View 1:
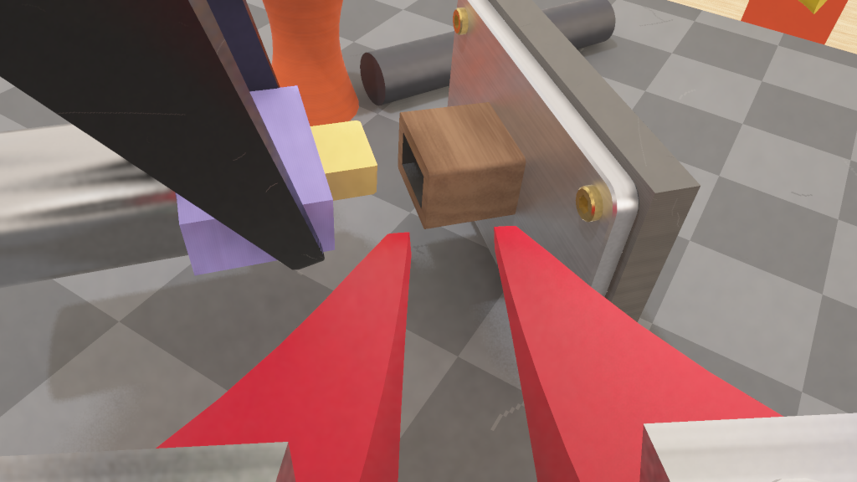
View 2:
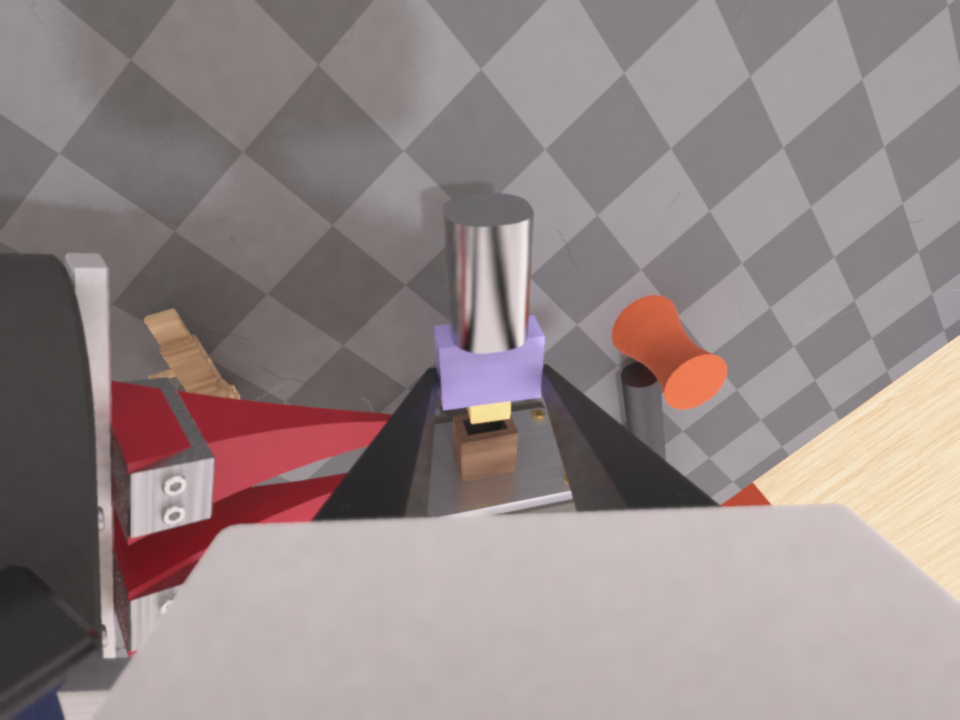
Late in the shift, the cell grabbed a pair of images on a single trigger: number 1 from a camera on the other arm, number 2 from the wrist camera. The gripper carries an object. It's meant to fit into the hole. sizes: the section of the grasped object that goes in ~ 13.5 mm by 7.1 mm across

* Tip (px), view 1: (368, 156)
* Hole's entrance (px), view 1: (412, 170)
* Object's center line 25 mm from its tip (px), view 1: (234, 176)
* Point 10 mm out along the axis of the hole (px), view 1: (363, 176)
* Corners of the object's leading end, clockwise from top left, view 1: (360, 121), (377, 165), (376, 191), (360, 148)
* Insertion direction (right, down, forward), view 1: [0.96, -0.16, 0.25]
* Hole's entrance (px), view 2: (484, 424)
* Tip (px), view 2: (488, 414)
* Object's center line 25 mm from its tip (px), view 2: (488, 355)
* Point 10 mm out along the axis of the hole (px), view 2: (485, 403)
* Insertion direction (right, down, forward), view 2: [-0.01, 0.81, 0.59]
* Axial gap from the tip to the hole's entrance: 9.0 mm
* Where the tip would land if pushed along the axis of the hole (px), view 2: (488, 433)
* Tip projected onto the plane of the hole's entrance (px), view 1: (413, 150)

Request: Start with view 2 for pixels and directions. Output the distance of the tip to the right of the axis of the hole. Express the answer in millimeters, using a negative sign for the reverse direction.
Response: 1.2

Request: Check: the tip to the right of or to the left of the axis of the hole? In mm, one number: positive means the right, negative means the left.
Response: 1.2

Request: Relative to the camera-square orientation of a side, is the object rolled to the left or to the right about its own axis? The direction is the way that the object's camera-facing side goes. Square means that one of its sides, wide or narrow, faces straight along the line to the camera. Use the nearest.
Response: Right

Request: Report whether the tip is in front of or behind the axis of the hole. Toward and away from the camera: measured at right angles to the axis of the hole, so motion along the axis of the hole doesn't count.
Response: In front

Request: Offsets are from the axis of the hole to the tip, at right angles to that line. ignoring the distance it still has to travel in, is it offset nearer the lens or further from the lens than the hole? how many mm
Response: nearer the lens, 4.9 mm

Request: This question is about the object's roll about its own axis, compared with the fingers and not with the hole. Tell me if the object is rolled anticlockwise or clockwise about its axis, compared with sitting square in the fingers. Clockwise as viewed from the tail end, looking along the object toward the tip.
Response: Anticlockwise

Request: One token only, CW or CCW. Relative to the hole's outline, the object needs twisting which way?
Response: CCW

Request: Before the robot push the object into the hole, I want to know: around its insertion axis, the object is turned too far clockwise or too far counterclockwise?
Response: Too far clockwise

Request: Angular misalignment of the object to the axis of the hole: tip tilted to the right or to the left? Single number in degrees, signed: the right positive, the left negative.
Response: 1.2

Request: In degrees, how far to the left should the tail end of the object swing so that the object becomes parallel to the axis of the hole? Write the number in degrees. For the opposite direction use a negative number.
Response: -1.2
